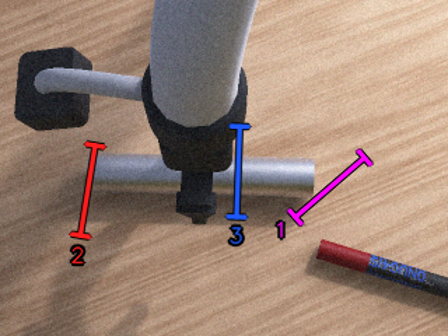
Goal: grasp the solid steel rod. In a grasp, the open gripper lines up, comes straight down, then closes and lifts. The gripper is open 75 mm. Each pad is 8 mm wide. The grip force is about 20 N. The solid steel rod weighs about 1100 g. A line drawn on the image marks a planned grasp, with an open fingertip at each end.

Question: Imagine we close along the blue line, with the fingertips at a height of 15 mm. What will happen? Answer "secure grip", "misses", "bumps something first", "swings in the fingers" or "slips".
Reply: swings in the fingers
